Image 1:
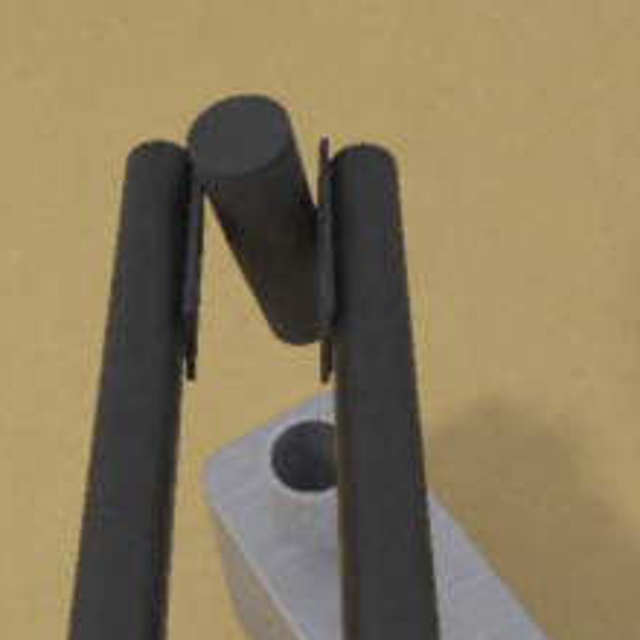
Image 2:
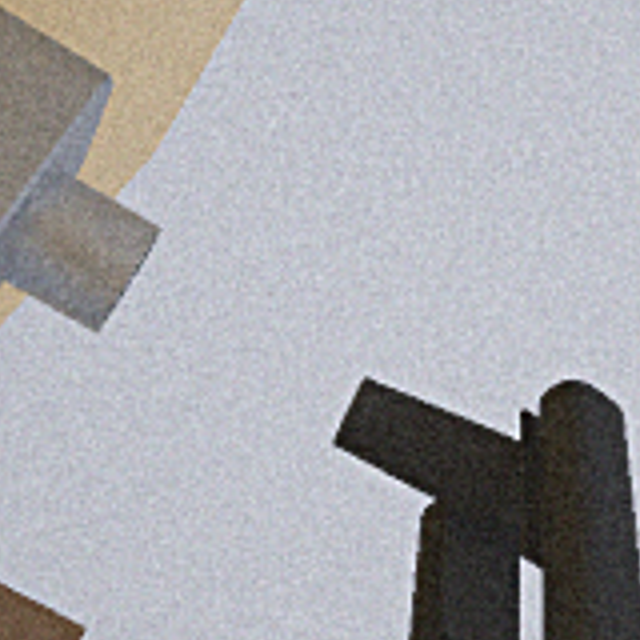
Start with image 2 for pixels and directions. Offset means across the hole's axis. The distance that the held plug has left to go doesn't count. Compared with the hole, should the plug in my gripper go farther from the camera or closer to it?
It should go closer to the camera.
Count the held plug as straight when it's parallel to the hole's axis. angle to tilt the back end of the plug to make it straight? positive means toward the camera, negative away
-5°
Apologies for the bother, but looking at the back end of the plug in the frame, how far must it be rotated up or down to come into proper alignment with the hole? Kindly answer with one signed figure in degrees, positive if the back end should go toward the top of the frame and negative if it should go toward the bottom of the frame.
-5°
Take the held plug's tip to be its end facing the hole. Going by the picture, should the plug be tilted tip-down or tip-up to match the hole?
tip-up
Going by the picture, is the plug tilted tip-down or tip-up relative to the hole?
tip-down
